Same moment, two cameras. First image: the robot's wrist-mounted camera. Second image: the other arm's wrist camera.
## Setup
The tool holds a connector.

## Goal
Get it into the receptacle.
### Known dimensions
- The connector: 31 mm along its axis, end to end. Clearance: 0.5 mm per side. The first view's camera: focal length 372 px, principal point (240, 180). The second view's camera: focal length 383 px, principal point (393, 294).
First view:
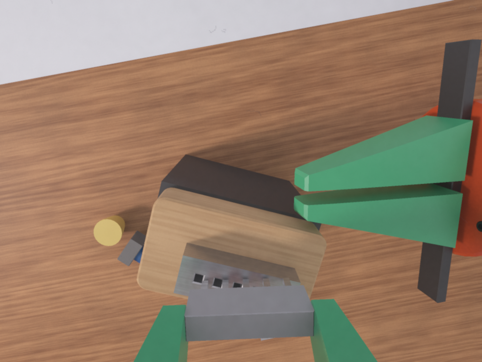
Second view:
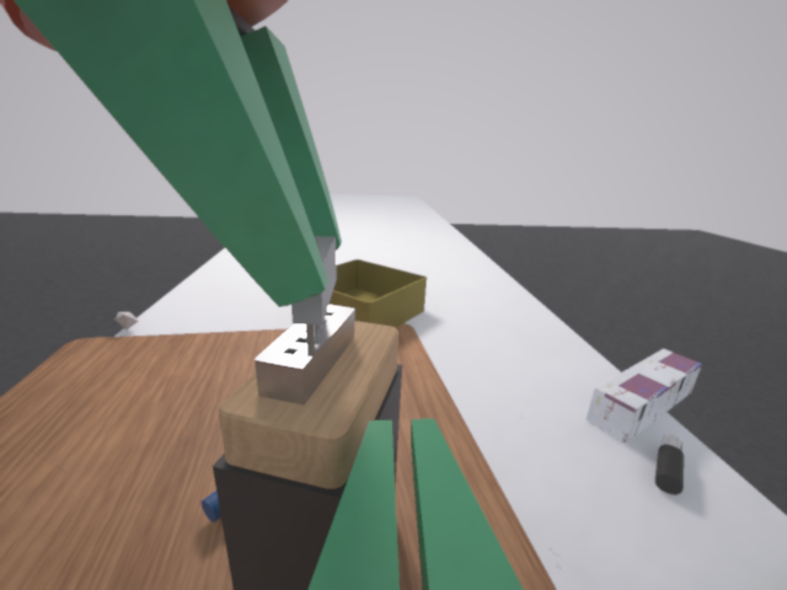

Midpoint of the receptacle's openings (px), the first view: (237, 287)
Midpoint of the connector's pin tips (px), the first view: (245, 281)
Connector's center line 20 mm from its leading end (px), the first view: (248, 308)
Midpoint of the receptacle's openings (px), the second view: (311, 330)
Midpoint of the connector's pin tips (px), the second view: (318, 332)
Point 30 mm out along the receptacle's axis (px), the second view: (308, 251)
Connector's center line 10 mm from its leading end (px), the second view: (317, 307)
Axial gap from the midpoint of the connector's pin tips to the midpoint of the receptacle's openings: 1.0 mm
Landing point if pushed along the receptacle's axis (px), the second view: (318, 334)
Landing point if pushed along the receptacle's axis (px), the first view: (245, 280)

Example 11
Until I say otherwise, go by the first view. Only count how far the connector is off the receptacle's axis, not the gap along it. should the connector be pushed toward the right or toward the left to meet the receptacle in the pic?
toward the left

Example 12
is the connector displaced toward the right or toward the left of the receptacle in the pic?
toward the right

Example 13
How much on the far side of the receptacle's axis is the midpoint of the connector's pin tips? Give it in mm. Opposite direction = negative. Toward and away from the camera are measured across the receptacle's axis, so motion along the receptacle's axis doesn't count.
-2.9

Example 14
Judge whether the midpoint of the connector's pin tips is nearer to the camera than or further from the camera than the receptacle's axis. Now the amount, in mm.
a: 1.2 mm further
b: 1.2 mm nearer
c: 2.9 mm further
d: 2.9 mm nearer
d

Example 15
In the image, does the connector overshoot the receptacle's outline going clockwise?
No.

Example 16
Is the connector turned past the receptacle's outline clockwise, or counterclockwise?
counterclockwise
